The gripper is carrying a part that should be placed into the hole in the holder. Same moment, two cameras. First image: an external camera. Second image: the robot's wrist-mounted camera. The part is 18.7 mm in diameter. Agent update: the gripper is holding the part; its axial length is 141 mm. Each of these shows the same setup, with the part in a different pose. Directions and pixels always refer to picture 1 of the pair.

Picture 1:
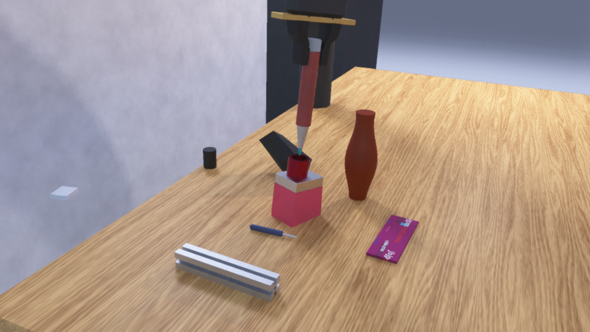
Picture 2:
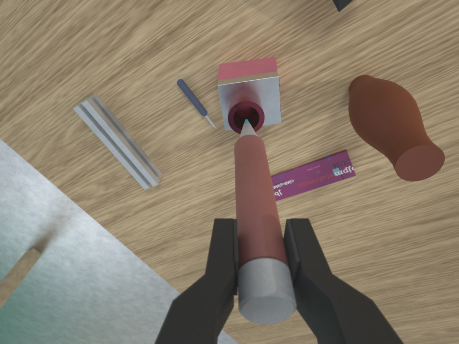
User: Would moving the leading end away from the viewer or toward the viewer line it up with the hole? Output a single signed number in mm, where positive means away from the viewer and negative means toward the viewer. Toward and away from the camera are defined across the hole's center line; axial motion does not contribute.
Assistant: 0.0
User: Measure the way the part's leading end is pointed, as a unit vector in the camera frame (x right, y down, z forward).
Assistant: [-0.11, 0.94, 0.33]

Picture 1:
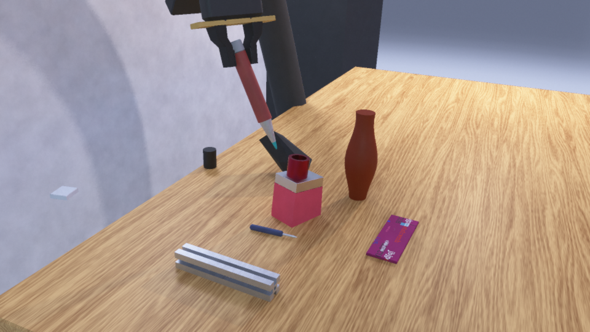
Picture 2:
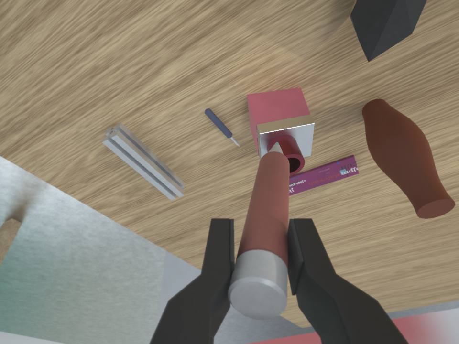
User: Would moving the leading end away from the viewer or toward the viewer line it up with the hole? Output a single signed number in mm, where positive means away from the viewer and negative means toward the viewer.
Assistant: -14.8
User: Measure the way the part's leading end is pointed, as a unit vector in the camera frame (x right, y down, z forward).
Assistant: [0.36, 0.91, 0.21]

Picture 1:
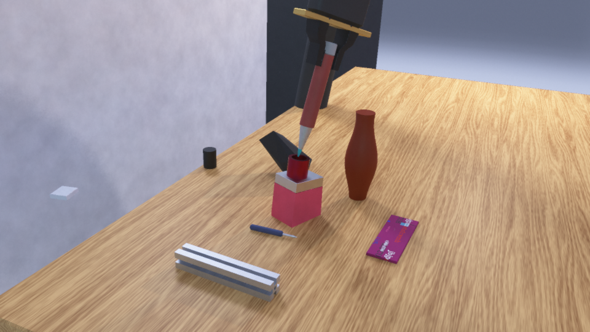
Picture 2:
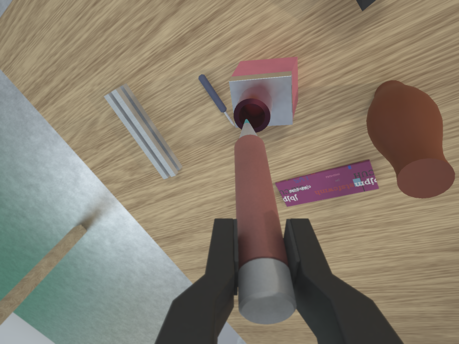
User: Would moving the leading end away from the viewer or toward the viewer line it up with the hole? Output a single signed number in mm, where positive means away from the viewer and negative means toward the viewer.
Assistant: 3.9
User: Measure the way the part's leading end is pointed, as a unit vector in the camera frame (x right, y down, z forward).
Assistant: [-0.26, 0.94, 0.23]

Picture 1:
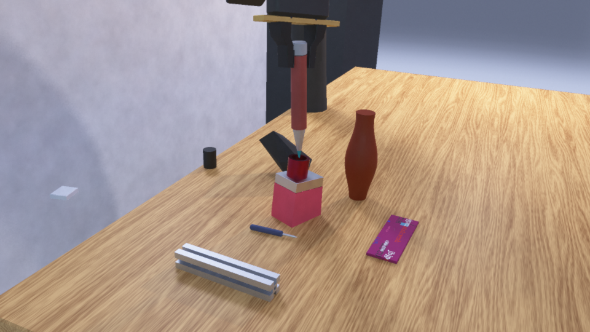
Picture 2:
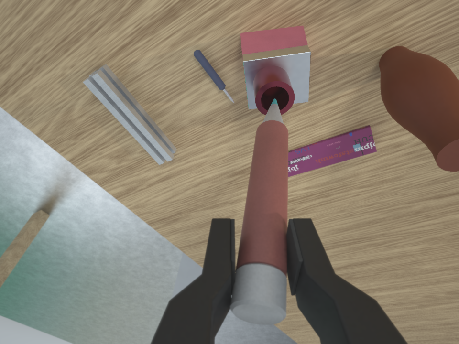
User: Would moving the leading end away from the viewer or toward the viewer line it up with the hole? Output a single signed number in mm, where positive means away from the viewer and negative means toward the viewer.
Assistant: 0.1
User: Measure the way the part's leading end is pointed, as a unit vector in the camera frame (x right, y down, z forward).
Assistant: [0.01, 0.91, 0.42]

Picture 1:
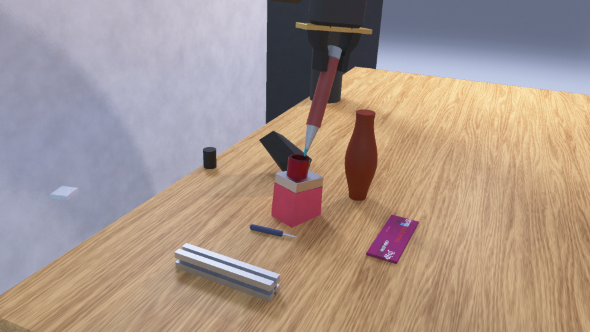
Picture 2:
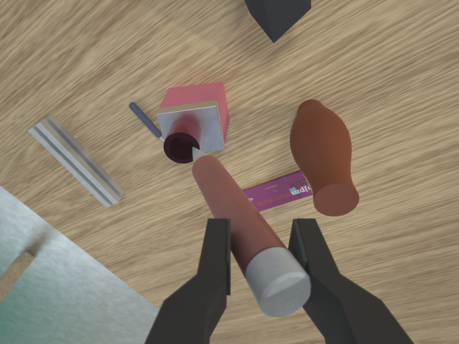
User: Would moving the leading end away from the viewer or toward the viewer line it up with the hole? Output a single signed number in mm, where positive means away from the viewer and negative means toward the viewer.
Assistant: -5.9
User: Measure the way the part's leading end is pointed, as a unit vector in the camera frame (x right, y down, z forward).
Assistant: [-0.27, 0.96, 0.01]

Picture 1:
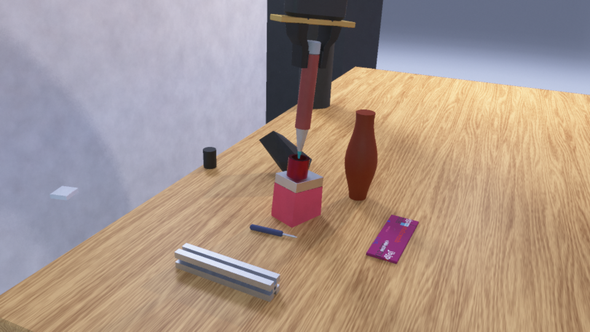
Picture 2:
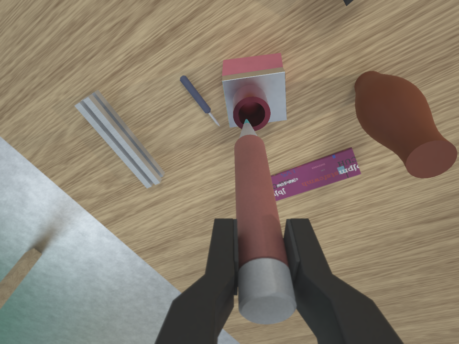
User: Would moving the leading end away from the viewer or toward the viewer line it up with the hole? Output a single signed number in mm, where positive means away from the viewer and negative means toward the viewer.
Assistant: 5.5
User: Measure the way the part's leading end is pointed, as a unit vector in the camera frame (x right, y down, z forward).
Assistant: [-0.11, 0.94, 0.33]
